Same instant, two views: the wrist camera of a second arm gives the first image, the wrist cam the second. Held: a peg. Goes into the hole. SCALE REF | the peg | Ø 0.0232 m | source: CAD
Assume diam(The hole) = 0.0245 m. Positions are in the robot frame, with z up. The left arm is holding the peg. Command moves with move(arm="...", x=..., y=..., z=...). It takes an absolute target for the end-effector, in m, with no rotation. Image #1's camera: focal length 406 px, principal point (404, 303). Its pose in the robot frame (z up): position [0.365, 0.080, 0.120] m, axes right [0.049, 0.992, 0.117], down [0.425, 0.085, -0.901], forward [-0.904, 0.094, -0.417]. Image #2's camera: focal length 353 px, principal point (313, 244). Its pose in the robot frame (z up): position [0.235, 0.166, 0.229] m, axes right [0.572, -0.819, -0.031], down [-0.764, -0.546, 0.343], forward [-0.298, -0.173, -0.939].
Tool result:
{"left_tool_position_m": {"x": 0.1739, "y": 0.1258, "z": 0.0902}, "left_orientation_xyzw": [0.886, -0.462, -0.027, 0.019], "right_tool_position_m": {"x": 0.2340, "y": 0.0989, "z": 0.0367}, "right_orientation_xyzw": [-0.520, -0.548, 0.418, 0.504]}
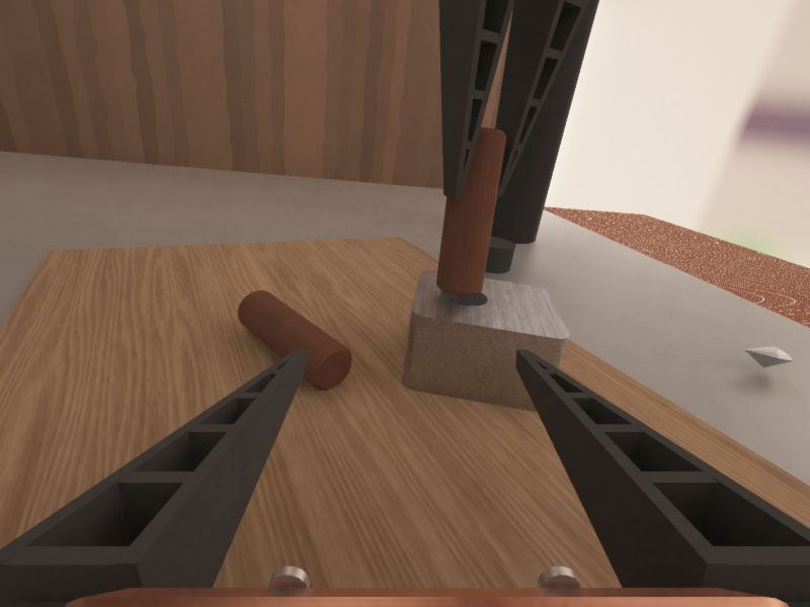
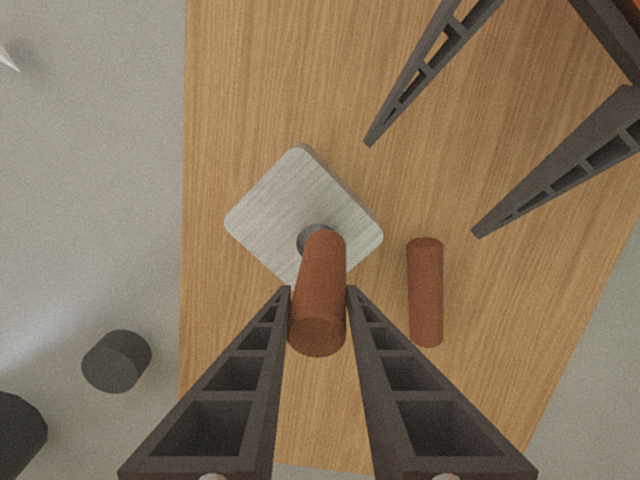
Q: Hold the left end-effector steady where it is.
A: move(arm="left", x=0.1739, y=0.1258, z=0.0902)
